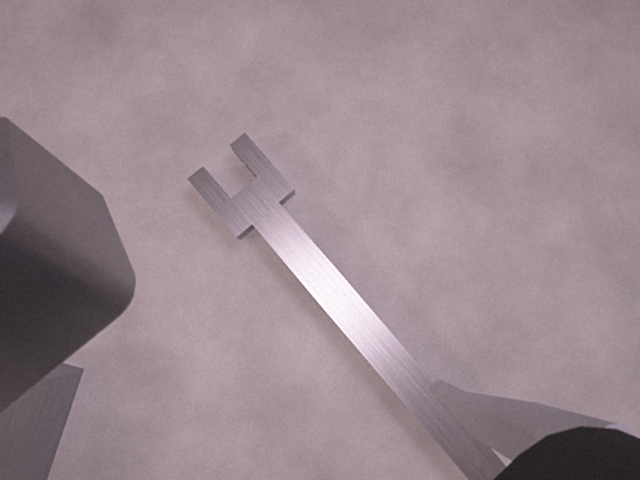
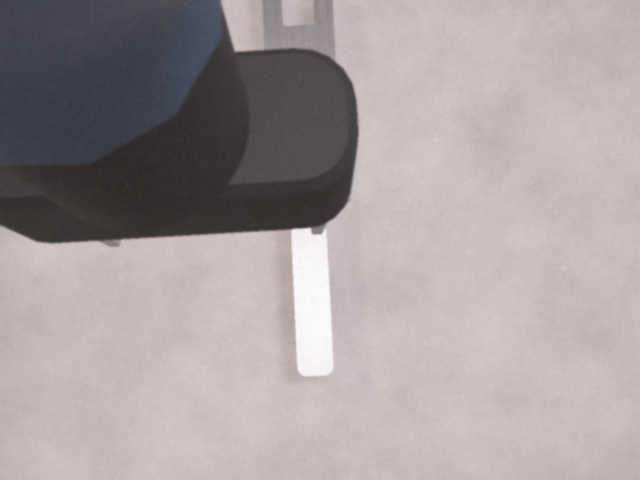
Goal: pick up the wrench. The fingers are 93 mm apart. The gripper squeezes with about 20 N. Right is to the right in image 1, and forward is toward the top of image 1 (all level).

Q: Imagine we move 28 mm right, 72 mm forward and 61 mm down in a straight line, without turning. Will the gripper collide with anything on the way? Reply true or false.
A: false
